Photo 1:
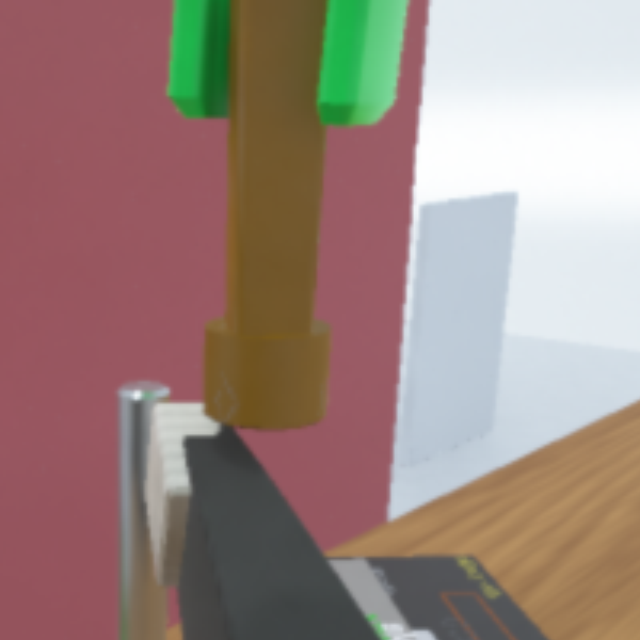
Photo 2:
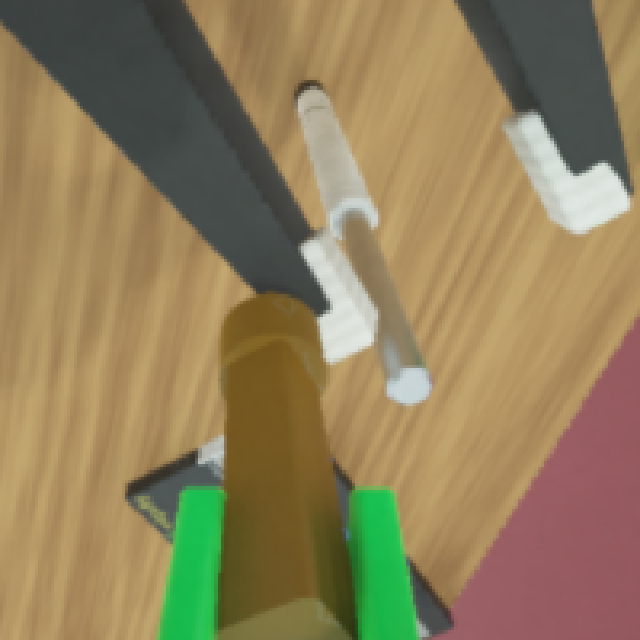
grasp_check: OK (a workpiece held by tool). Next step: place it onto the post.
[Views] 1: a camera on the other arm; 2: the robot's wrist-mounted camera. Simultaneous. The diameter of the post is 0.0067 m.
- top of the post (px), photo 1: (143, 386)
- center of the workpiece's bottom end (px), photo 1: (263, 413)
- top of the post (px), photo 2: (411, 389)
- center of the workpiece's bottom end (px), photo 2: (270, 335)
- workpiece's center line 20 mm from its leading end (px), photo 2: (278, 440)
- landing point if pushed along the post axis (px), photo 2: (269, 327)
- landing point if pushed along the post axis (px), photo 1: (262, 430)
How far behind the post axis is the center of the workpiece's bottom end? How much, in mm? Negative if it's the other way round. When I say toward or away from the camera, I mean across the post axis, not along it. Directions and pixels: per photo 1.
-18.1
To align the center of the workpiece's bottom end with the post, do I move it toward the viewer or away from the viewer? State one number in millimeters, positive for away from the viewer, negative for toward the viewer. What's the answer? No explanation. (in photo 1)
18.1
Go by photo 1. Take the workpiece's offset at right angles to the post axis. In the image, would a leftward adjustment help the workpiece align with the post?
Yes
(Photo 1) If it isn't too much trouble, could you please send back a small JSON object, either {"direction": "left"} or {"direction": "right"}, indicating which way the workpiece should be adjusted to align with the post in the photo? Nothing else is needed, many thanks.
{"direction": "left"}
